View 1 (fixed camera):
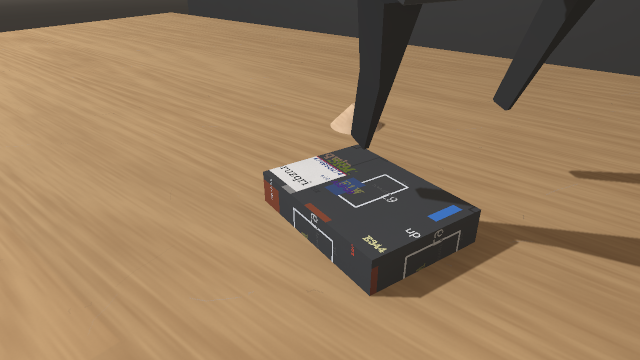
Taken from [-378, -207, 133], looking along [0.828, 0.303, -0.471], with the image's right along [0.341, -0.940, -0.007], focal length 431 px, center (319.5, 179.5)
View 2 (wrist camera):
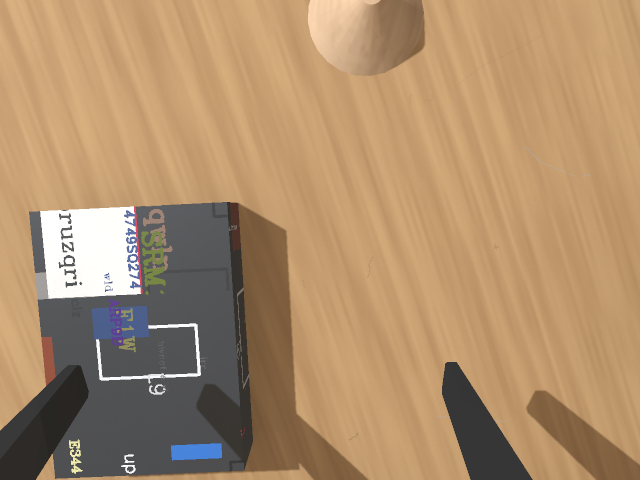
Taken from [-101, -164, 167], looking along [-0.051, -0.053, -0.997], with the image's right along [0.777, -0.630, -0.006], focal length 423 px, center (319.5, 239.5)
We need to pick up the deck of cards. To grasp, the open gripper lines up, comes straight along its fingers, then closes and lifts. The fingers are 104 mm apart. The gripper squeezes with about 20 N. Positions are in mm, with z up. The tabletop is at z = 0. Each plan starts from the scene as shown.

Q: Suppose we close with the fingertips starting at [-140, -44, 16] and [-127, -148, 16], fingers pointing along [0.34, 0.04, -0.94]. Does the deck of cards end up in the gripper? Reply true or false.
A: false

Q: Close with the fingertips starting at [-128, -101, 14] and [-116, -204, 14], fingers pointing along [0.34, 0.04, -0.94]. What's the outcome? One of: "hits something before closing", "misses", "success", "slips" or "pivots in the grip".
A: slips

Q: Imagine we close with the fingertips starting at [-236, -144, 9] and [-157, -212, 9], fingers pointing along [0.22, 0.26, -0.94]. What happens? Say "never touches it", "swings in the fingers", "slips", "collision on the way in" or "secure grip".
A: secure grip

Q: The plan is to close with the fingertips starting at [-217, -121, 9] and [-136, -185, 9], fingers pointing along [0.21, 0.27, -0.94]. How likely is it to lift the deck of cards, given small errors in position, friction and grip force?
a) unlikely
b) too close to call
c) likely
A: c

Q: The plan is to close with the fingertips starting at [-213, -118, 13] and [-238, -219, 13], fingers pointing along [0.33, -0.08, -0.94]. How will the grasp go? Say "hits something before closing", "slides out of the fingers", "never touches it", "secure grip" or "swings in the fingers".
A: slides out of the fingers

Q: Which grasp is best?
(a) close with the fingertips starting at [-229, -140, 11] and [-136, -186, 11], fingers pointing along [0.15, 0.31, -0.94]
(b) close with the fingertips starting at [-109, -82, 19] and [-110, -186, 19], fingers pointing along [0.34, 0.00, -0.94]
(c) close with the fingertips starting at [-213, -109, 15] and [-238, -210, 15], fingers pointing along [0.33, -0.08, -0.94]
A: (a)
